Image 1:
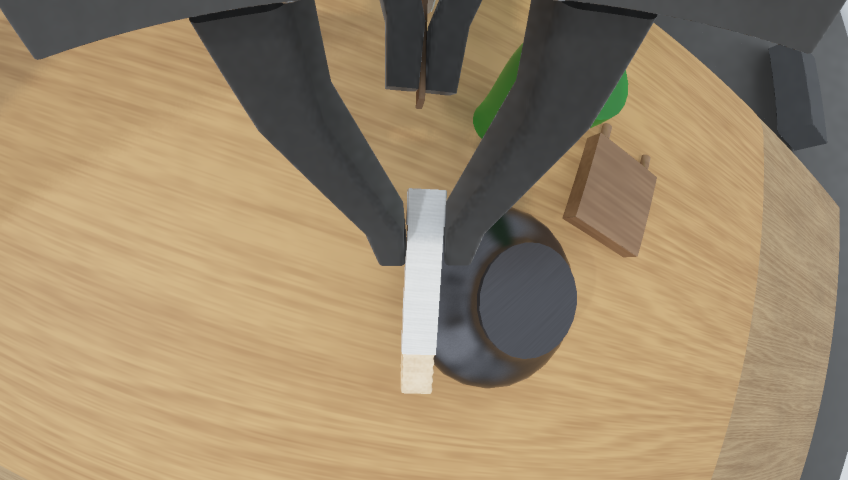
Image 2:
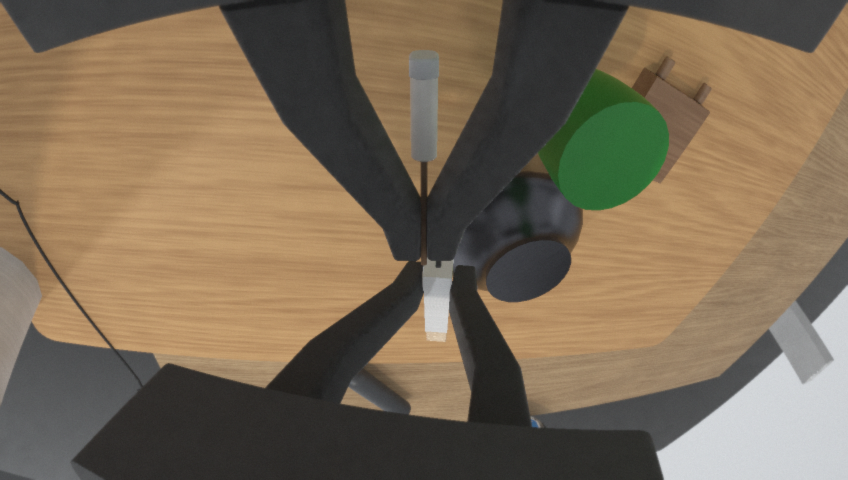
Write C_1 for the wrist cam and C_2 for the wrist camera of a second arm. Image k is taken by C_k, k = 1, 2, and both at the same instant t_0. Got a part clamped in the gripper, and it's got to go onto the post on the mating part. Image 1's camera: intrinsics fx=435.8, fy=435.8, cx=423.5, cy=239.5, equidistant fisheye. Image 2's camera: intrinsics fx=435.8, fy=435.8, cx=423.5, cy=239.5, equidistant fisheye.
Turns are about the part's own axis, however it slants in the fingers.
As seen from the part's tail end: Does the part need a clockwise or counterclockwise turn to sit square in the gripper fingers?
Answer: Counterclockwise
